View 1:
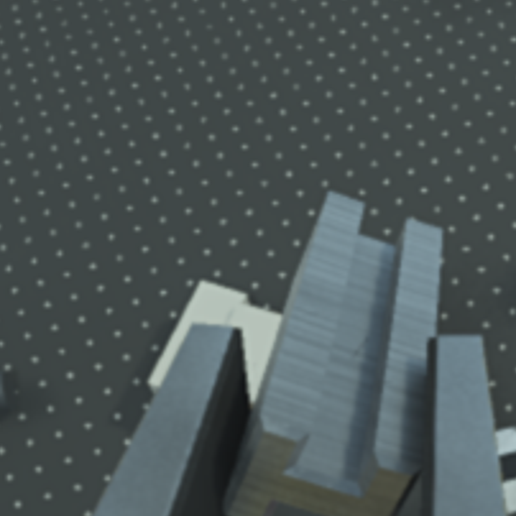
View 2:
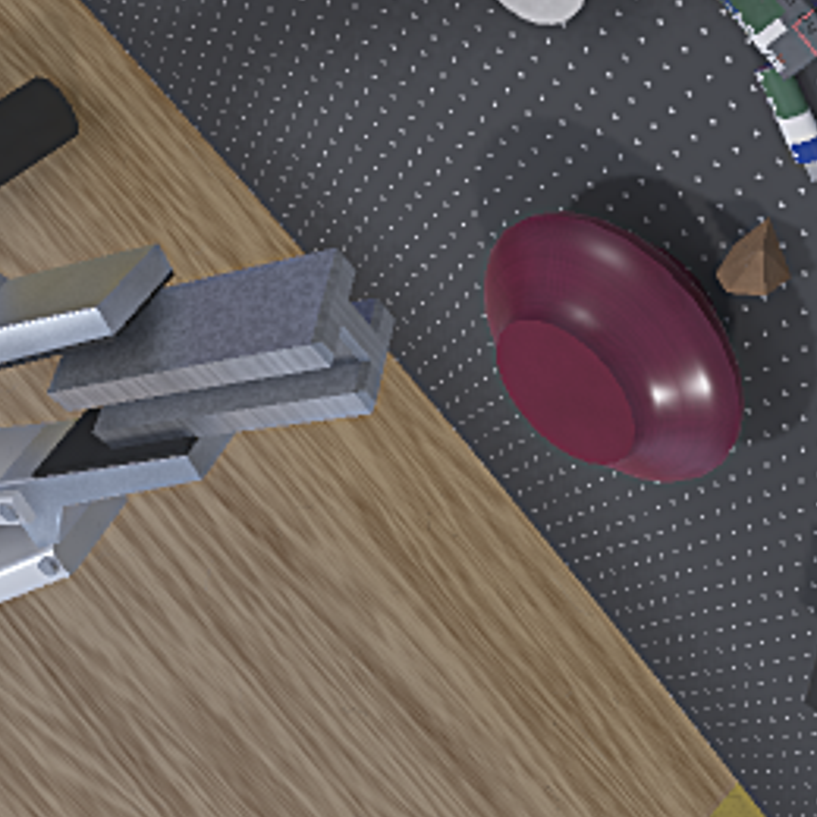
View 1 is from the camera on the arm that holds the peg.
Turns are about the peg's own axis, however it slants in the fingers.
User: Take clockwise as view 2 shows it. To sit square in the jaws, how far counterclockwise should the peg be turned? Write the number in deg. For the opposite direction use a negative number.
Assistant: -20
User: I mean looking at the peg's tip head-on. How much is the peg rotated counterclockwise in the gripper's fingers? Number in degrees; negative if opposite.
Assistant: 20
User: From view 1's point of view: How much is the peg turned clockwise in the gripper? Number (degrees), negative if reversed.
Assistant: 20
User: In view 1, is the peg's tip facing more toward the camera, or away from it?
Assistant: away
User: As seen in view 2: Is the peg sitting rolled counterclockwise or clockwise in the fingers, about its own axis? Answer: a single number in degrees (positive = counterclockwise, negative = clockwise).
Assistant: 20
